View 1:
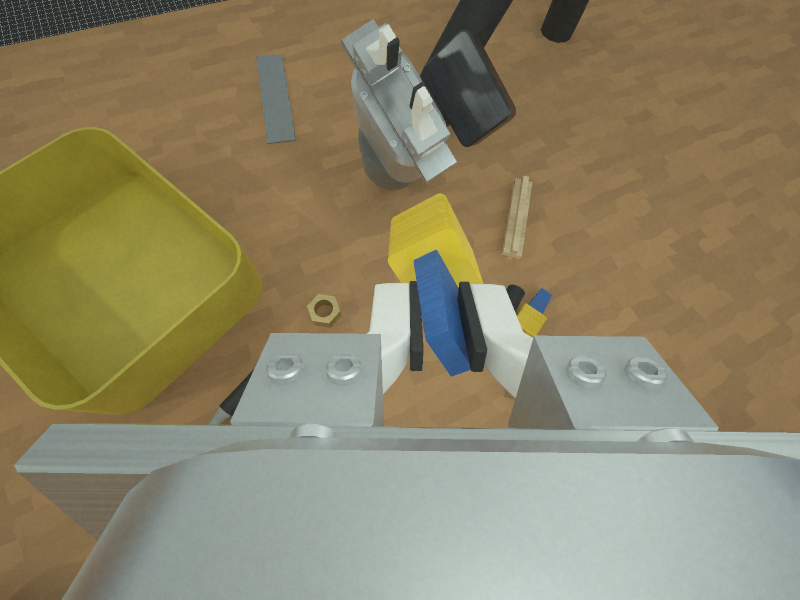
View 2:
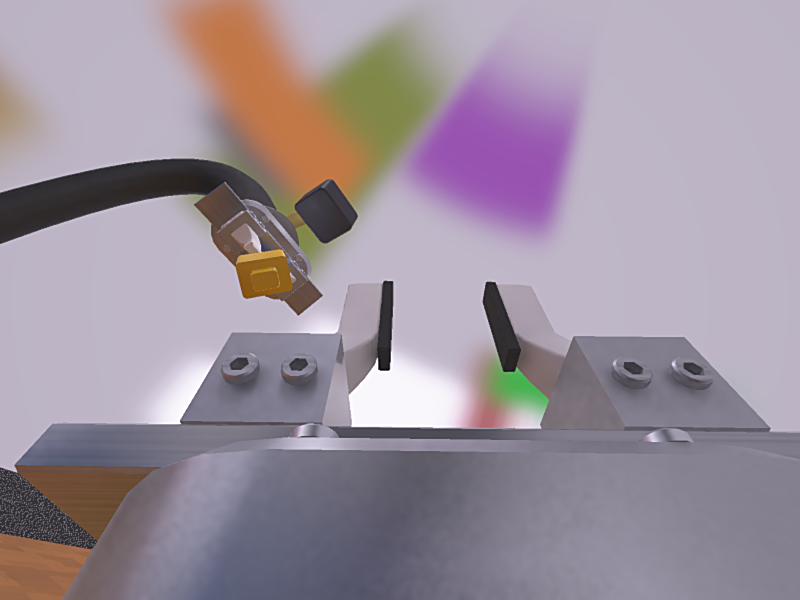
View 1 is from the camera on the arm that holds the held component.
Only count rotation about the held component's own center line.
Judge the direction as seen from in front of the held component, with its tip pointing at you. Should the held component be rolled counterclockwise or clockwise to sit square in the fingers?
counterclockwise
